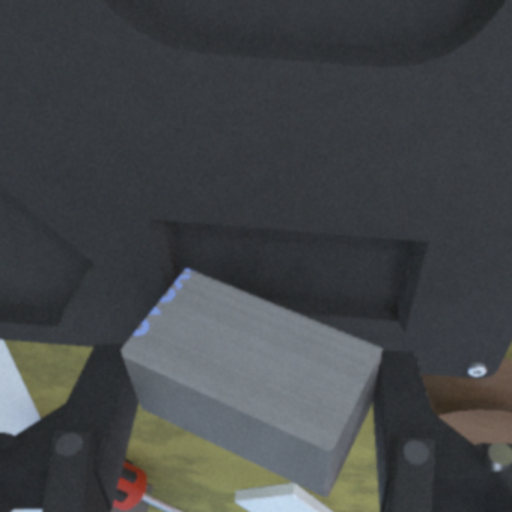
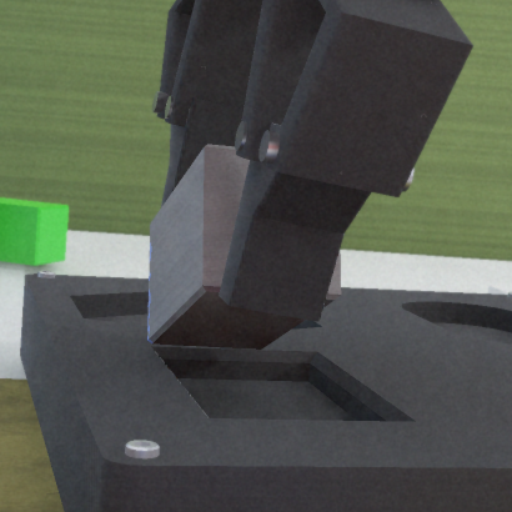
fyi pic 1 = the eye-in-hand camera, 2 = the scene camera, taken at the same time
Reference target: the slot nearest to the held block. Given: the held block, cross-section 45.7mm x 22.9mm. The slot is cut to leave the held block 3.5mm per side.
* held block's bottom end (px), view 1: [282, 335]
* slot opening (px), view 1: [288, 281]
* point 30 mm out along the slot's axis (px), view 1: [273, 404]
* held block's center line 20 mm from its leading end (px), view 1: [236, 409]
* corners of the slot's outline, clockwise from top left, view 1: [160, 226], [417, 247], [397, 327], [178, 310]
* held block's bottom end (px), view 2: [236, 323]
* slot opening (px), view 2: [270, 380]
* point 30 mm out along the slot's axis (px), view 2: [283, 211]
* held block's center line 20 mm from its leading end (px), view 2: [237, 214]
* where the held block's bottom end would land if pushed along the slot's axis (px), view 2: [232, 379]
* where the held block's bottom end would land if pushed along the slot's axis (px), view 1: [286, 299]

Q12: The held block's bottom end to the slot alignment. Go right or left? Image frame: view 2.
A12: right

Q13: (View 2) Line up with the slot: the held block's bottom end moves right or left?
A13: right

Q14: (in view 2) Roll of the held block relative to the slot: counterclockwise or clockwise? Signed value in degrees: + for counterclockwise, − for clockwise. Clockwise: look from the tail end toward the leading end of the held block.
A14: 1

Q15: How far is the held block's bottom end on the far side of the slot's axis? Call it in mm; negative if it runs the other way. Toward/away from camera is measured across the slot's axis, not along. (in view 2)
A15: -1.3

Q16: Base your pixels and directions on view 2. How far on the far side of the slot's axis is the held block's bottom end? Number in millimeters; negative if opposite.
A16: -1.3

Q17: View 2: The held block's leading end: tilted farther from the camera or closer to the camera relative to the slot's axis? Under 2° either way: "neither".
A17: closer

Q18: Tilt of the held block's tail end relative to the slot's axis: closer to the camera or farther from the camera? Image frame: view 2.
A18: farther

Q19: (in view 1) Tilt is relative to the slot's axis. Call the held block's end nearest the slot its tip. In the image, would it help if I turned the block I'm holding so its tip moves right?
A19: No

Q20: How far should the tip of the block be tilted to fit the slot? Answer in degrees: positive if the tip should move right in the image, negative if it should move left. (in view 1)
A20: -22°
